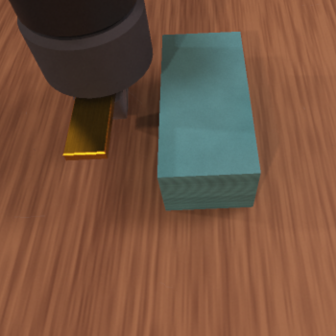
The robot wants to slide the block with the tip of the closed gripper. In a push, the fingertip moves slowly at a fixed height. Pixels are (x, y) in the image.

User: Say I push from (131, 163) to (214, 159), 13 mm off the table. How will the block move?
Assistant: It slides, and turns counterclockwise by about 30° (seen from above).
